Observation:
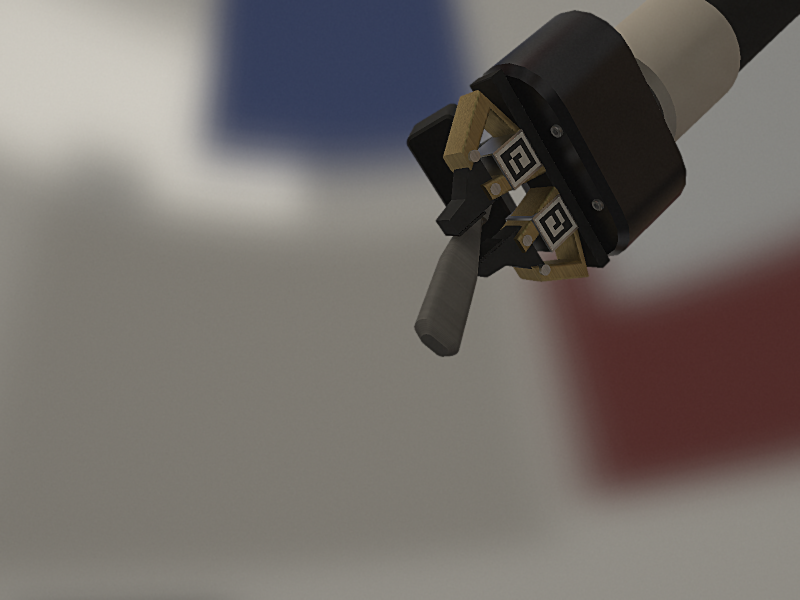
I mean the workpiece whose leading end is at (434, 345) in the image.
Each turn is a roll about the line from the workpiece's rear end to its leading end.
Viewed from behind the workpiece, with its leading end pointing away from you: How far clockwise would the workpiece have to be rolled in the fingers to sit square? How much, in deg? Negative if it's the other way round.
-15.8

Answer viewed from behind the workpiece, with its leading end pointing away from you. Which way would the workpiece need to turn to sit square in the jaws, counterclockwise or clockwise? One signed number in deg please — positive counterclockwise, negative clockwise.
15.8

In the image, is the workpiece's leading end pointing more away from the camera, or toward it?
Toward

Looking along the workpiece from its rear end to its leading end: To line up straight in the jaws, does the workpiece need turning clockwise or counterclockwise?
Counterclockwise

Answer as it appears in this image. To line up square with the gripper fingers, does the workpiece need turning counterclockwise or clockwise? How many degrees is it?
Clockwise, 15.8°
